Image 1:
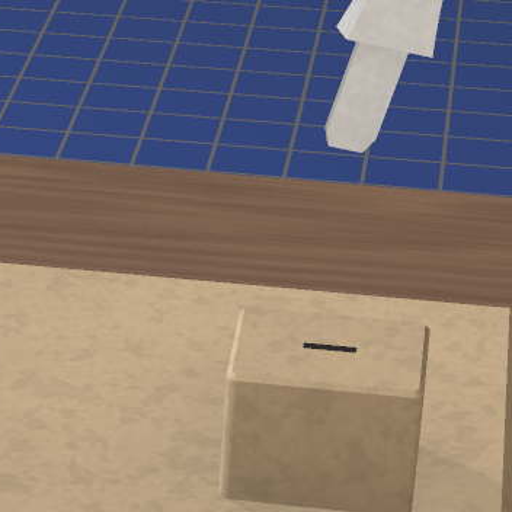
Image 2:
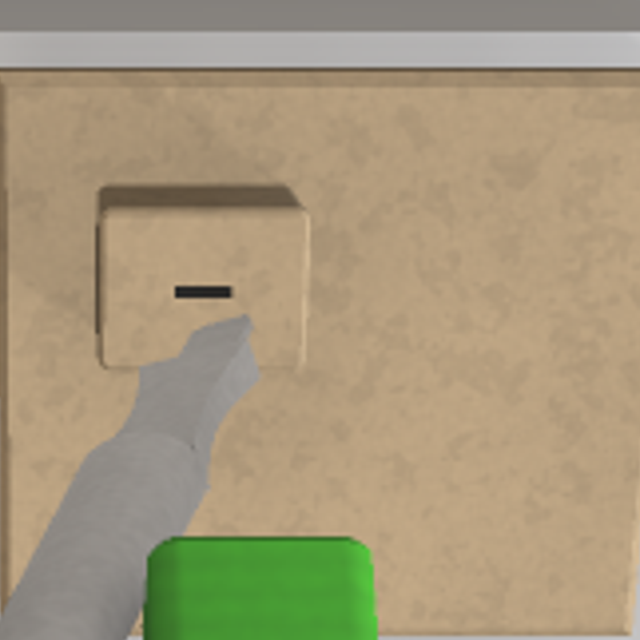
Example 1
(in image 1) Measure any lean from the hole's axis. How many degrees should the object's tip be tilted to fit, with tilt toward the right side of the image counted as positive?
14.7°
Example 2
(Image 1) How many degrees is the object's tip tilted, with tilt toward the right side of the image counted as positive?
-14.7°
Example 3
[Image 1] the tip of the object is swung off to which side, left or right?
left
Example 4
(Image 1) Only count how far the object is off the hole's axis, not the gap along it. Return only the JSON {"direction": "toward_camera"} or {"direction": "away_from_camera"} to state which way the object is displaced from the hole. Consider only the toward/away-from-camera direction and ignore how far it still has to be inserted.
{"direction": "toward_camera"}
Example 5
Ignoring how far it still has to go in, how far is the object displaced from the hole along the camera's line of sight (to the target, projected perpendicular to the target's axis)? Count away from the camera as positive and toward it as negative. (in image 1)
-1.8 mm
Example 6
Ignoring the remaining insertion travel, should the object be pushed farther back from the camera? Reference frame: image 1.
Yes.
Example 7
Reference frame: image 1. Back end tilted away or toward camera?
away
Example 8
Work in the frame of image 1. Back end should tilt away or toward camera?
toward
